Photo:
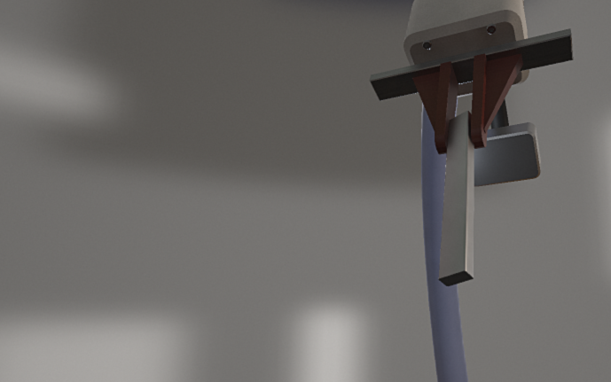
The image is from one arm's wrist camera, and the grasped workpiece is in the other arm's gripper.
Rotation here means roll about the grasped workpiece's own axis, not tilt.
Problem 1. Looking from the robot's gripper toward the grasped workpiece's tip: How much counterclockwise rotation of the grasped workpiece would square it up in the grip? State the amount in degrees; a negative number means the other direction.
18
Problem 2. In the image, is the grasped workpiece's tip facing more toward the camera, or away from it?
toward
